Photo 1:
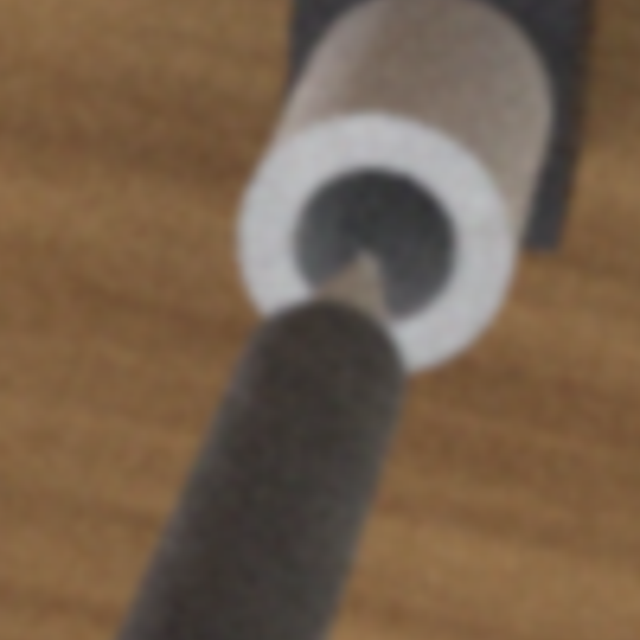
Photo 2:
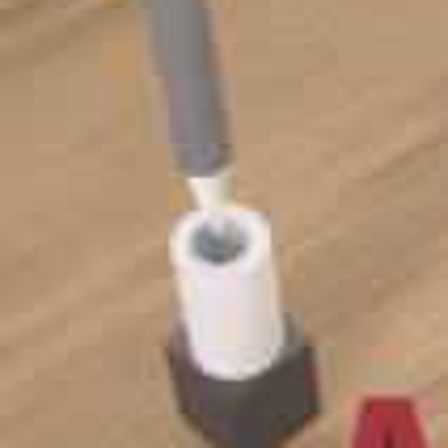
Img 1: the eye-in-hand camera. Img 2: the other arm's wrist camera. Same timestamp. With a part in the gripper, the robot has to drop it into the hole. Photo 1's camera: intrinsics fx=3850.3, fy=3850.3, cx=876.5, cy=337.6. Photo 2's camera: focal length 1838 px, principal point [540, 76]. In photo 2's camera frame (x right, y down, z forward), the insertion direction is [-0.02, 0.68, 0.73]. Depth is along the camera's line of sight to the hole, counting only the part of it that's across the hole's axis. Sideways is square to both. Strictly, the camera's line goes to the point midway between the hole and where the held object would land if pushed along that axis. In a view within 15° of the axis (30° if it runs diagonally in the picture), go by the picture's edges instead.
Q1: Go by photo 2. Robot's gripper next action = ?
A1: It's lined up and straight, so slide it straight in.
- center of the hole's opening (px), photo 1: [375, 246]
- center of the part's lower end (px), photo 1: [367, 260]
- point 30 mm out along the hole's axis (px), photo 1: [300, 447]
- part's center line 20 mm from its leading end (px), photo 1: [318, 390]
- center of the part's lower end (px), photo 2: [217, 231]
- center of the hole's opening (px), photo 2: [220, 241]
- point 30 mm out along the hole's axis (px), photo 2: [197, 113]
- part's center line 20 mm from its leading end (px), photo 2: [202, 147]
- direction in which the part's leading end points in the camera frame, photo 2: [-0.02, 0.68, 0.73]
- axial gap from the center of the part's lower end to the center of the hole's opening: 0.0025 m
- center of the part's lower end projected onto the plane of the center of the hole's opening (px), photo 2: [219, 241]
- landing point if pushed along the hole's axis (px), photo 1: [373, 245]
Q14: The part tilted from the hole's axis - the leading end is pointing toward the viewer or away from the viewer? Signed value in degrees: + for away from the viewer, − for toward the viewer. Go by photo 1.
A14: 0
